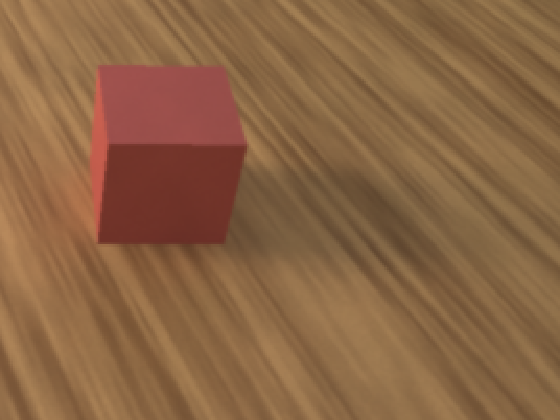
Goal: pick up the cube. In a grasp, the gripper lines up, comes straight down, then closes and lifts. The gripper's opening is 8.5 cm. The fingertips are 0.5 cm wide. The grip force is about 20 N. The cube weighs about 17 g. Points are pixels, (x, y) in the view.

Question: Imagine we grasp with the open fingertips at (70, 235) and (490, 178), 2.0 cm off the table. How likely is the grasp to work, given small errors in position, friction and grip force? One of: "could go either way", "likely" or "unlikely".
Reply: unlikely
